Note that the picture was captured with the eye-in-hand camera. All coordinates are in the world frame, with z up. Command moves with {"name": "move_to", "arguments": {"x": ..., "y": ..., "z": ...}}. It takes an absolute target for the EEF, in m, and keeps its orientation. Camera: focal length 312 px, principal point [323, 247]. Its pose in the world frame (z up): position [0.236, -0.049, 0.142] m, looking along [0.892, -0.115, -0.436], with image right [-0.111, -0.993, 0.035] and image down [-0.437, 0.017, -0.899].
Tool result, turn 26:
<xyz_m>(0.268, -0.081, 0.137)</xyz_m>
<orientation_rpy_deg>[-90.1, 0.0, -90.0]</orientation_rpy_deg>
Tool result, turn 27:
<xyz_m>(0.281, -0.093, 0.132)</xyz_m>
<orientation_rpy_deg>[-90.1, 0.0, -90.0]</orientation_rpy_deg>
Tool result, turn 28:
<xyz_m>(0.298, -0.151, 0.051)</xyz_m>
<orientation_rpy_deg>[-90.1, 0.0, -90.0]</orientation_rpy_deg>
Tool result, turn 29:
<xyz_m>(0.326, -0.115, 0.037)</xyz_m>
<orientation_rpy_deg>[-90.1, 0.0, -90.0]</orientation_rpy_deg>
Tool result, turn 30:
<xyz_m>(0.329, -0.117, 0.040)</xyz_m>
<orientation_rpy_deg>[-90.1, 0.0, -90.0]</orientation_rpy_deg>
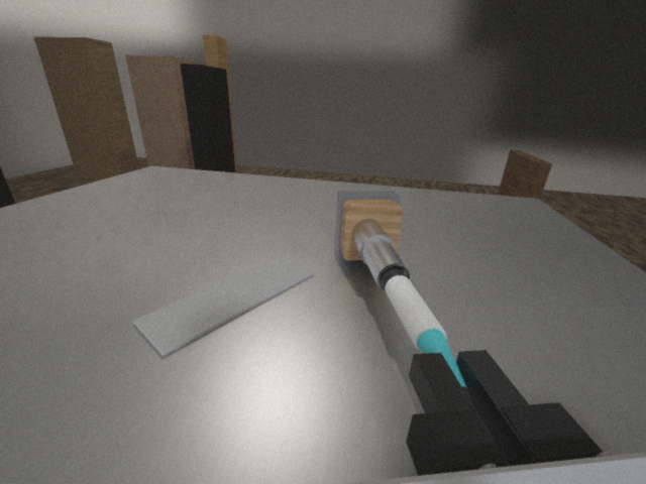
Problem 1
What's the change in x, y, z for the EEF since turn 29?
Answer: (0.003, -0.002, 0.003)
